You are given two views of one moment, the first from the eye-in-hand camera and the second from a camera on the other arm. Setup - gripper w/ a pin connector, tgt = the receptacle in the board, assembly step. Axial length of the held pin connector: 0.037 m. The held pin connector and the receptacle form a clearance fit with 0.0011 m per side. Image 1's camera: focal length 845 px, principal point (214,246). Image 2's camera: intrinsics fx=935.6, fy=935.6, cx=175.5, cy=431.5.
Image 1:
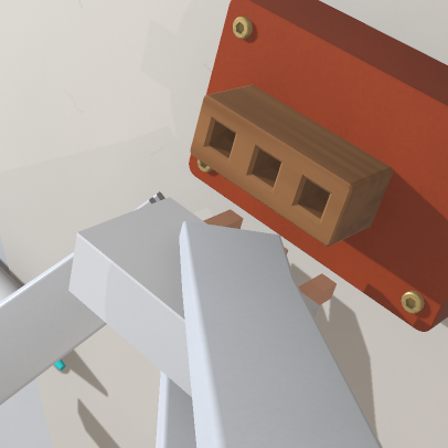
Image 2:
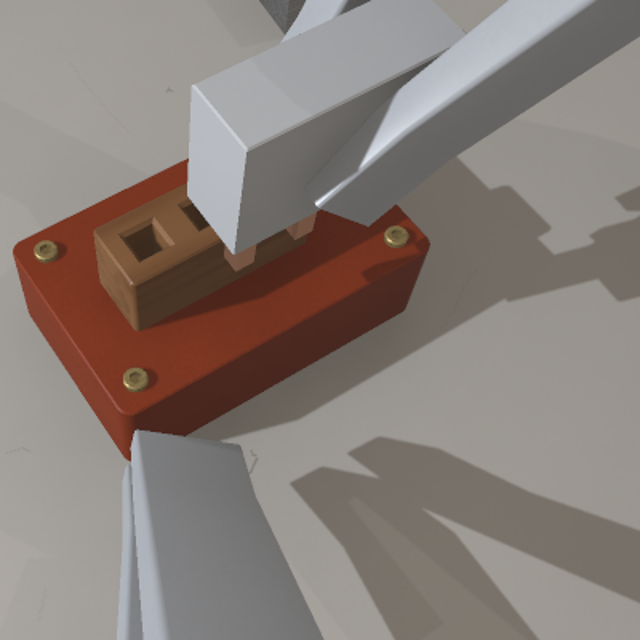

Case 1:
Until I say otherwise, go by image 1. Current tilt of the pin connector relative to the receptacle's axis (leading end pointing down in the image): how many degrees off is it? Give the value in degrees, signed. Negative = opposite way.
-1
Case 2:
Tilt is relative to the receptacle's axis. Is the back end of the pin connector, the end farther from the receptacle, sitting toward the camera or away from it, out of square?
Away from it
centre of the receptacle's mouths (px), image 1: (264,169)
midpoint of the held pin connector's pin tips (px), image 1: (279,252)
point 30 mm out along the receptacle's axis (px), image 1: (155,206)
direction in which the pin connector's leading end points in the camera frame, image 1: [0.67, -0.31, 0.68]
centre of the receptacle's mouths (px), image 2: (205,209)
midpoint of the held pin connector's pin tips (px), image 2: (297,228)
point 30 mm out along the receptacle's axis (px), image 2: (210,75)
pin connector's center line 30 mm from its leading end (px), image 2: (326,98)
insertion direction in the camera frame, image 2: [0.01, 0.43, 0.90]
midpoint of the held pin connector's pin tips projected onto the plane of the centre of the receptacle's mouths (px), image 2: (296,234)
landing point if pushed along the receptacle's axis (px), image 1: (284,249)
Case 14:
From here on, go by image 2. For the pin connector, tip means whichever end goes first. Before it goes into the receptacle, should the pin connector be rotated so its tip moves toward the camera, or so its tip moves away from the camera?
It should be rotated so its tip moves toward the camera.
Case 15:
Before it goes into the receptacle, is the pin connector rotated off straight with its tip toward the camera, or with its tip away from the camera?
It's rotated with its tip away from the camera.
